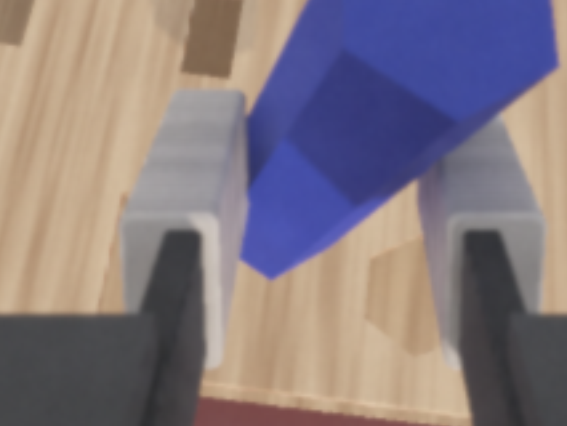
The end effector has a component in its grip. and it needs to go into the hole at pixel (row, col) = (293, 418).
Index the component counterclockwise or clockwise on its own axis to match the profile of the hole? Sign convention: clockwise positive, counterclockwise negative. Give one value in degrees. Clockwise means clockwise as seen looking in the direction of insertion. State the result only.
6
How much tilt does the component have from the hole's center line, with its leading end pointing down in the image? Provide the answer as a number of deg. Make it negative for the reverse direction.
0
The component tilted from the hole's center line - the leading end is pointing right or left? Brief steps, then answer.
Leading end at (273, 211)
50 mm back along its center line: (347, 121)
If it were straight, that would be at (294, 116)
The difference has a component of 53.2 px right
At about 8.49 px/mm, that's 53.2 / 8.49 = 6.3 mm
Its back end leans asin(6.3 / 50) = 7° that way, so its leading end points left
Final answer: left
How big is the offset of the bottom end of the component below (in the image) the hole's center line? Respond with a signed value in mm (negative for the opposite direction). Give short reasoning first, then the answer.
Leading end at (273, 211), hole at (418, 293)
Gap along the axis ≈ 25.5 mm
Pushed straight in, it lands at (266, 241)
Its miss has a component of 49.3 px up in the image
Scale that way ≈ 5.6 px/mm
Offset = 49.3 / 5.6 = 8.8 mm
Final answer: -8.8
